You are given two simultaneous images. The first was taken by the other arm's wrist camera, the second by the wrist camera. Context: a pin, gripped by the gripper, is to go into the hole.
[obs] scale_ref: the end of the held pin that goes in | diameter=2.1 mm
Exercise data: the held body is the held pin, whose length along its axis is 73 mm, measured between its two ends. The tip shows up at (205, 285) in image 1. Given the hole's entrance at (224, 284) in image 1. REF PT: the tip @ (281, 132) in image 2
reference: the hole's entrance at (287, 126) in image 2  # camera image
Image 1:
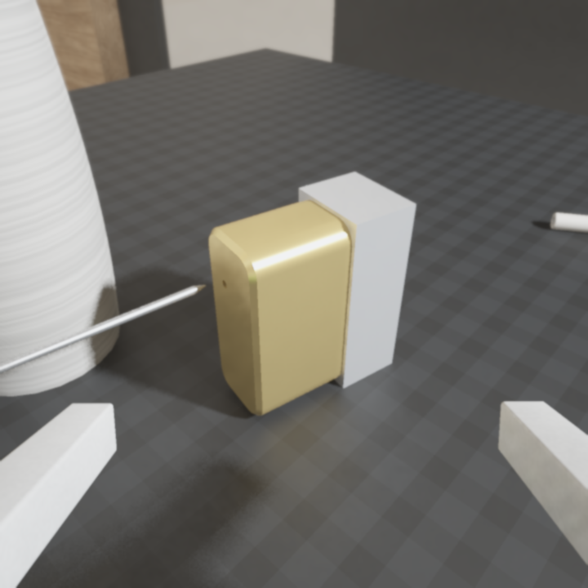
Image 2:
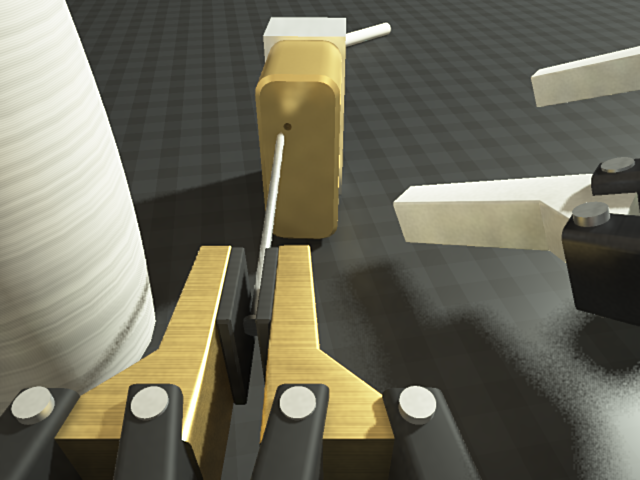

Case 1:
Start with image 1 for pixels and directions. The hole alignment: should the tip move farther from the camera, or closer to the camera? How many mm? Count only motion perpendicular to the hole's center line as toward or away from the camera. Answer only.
closer, 0.5 mm

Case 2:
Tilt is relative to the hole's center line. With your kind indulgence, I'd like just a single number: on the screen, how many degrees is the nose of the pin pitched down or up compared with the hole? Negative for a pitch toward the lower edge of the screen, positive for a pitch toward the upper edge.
+2.4°

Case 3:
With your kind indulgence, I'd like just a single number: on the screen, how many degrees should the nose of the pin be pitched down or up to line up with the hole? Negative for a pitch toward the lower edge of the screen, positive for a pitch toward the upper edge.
-2.4°

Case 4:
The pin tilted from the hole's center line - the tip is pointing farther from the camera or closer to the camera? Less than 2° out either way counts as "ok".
ok

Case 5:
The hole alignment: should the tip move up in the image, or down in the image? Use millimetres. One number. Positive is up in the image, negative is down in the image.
-1.5
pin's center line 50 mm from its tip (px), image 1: (13, 363)
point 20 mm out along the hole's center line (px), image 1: (156, 308)
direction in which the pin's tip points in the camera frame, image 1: [0.80, -0.37, 0.47]
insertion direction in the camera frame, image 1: [0.83, -0.33, 0.46]
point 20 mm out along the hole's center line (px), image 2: (280, 160)
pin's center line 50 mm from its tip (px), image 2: (265, 244)
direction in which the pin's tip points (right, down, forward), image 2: [0.01, -0.65, 0.76]
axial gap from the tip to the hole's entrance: 5.3 mm
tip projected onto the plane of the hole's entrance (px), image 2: (283, 123)
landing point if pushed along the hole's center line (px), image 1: (222, 279)

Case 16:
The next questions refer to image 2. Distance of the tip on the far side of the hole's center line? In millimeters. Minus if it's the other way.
-0.6

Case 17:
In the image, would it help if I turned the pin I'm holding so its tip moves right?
Yes

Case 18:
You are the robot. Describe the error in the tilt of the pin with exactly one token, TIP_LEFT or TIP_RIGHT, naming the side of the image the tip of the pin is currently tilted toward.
TIP_LEFT
